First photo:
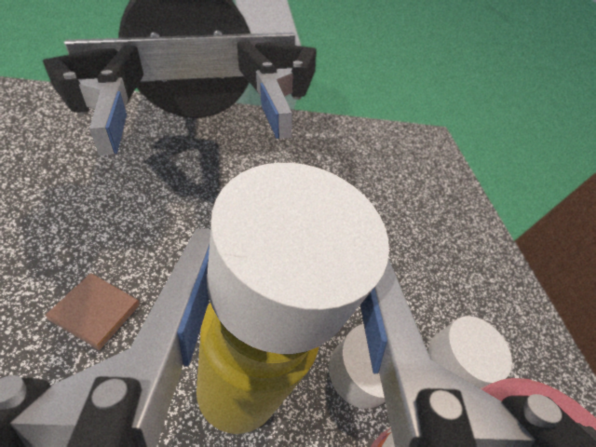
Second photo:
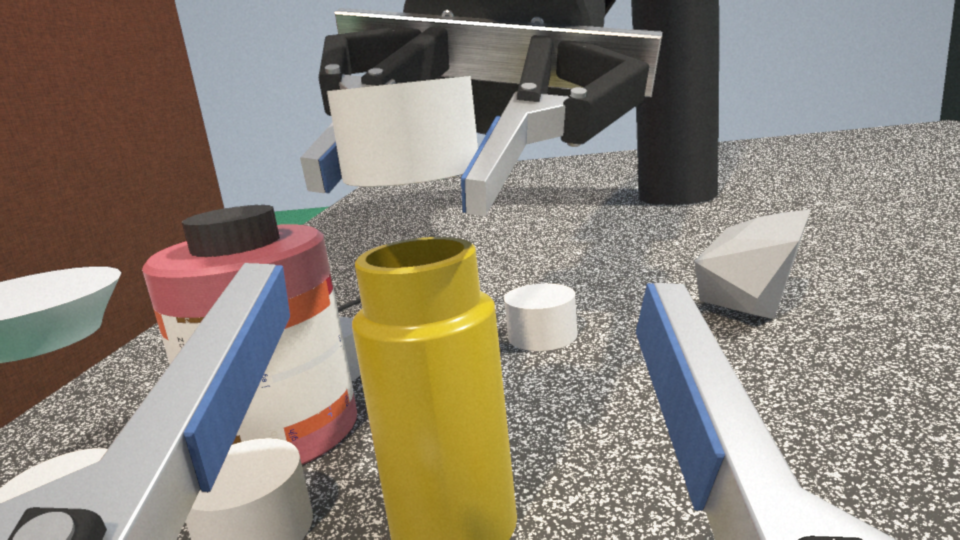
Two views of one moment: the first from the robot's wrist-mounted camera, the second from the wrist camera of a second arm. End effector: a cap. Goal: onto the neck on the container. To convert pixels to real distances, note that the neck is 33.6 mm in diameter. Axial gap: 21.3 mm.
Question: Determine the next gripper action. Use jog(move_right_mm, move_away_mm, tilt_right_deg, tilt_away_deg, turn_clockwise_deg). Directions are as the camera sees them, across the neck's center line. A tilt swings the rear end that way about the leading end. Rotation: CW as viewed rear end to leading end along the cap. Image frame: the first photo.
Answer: jog(0.0, 3.5, 0, 0, 0)
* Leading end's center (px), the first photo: (281, 281)
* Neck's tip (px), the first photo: (271, 307)
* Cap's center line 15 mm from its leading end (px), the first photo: (295, 248)
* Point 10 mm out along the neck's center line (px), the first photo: (277, 291)
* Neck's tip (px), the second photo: (415, 252)
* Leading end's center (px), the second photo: (412, 173)
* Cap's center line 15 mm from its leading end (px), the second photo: (404, 116)
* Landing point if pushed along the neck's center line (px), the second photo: (422, 248)
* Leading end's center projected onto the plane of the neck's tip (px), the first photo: (267, 316)
